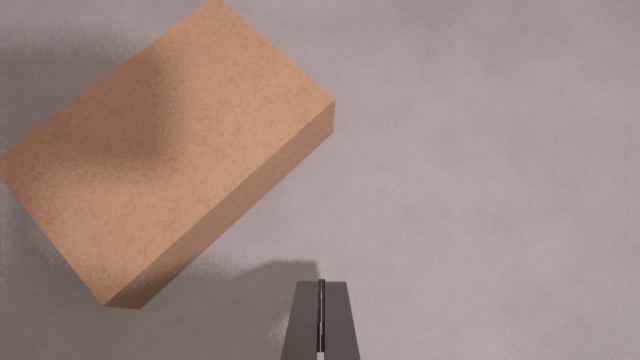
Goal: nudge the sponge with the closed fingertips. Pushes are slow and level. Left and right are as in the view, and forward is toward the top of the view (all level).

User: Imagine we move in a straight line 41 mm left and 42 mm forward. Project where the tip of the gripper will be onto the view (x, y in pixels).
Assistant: (204, 169)

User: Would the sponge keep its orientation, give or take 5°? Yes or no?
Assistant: Yes

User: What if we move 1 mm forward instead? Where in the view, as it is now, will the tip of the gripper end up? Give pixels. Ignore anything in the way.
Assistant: (321, 290)
